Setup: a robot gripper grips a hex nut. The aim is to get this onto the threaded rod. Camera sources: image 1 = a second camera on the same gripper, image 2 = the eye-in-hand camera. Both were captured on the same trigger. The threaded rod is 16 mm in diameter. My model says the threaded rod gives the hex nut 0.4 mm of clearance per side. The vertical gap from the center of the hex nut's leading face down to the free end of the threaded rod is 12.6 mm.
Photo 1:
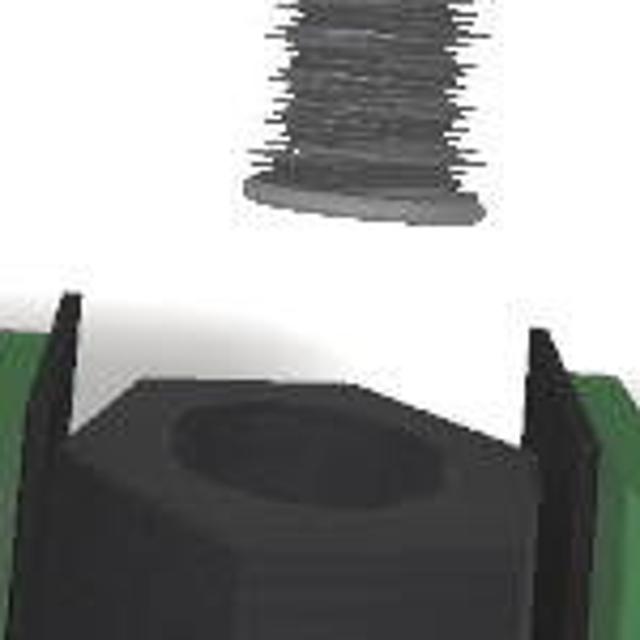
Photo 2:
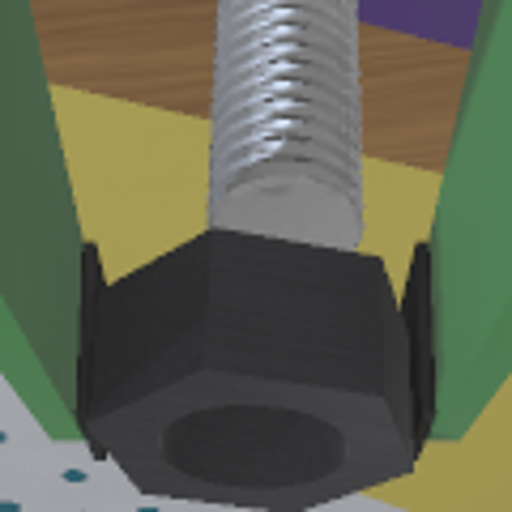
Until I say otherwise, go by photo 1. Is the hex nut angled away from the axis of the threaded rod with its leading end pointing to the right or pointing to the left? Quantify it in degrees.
right, 1°
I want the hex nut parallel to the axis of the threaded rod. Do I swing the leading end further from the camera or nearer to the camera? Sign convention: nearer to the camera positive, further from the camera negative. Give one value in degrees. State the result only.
-5
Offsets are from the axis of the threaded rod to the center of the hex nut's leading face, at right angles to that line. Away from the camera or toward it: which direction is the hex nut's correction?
Away from the camera.
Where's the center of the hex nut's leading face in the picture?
[308, 450]
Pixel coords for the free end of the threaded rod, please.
[361, 209]
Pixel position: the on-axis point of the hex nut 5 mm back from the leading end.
[298, 547]
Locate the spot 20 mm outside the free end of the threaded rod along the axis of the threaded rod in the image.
[334, 578]
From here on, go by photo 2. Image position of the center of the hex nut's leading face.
[258, 314]
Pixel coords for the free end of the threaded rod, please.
[285, 234]
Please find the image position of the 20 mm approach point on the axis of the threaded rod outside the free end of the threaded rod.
[283, 407]
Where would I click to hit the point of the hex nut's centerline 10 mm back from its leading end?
[254, 412]
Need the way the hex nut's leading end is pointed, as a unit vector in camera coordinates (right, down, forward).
[0.03, -0.88, 0.47]
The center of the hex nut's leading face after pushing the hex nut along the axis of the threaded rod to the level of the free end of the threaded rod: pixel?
[260, 206]
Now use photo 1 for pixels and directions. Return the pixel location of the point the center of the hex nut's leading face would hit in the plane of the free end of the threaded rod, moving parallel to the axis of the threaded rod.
[327, 212]
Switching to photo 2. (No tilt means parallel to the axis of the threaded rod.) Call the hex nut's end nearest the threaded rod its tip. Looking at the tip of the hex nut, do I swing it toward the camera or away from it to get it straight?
Away
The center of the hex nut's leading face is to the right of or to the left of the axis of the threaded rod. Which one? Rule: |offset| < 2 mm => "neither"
left
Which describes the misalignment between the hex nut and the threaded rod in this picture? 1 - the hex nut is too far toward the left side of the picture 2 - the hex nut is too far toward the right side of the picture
1
